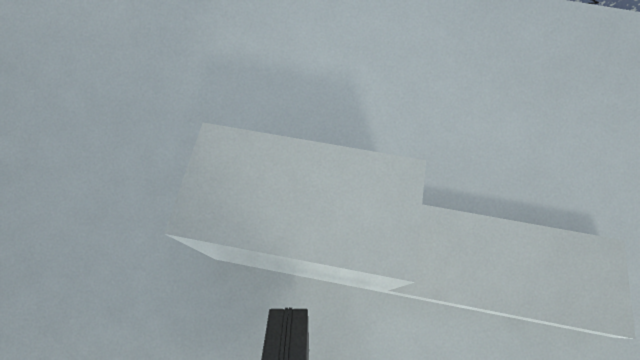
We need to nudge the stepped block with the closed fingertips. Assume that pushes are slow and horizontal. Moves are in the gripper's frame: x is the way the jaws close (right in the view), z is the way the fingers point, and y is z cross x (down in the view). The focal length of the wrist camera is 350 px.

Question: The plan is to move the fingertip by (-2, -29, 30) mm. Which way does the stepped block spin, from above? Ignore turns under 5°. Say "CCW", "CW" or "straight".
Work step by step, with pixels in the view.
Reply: The push goes from (289, 329) to (286, 207).
In the view, it goes mostly up.
The center of mass is at (349, 229).
The push's line passes left of the center of mass.
Pushing up, left of the center of mass, turns it clockwise.
Answer: CW

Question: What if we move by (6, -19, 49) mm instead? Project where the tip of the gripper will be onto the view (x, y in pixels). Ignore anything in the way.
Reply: (309, 203)
